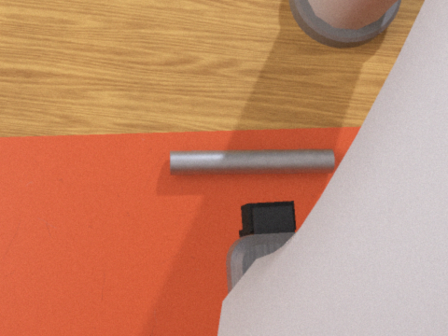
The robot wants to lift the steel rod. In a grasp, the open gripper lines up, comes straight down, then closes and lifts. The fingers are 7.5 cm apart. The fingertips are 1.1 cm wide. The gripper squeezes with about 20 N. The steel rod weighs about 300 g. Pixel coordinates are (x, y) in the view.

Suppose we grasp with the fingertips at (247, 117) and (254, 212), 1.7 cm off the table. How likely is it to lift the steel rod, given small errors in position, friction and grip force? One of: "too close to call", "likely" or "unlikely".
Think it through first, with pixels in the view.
Way in: clear.
The fingers overlap it by 0.2 cm from their tips.
They meet a corner or a slope.
That's too steep for friction to hold.
Answer: unlikely
